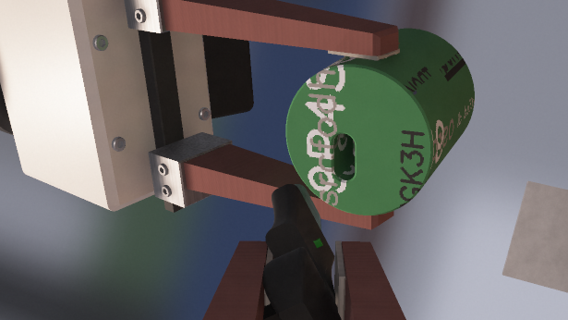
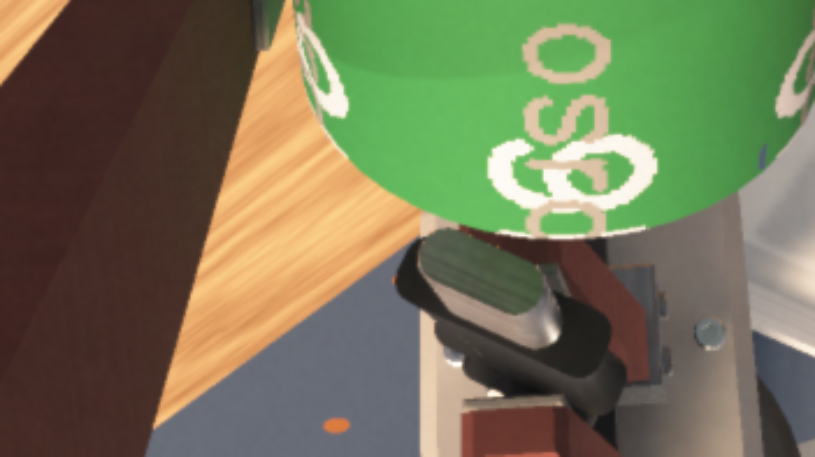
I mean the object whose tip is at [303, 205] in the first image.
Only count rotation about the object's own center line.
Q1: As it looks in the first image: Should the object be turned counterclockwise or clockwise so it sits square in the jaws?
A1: clockwise
